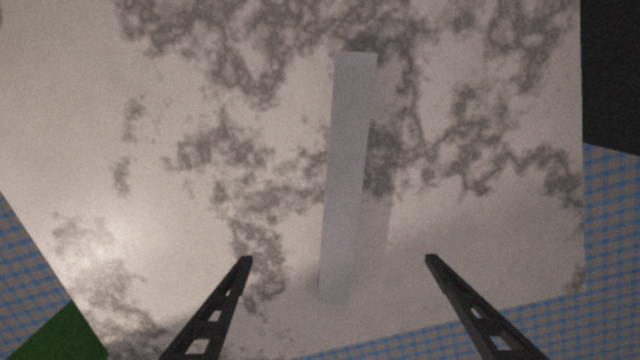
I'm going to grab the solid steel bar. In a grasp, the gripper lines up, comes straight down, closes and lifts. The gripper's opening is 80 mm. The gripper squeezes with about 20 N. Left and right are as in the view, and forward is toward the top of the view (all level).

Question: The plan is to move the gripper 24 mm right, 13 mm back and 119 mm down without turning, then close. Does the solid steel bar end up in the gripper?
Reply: Yes.

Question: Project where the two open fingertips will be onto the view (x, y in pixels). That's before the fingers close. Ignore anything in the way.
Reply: (309, 193) and (403, 193)
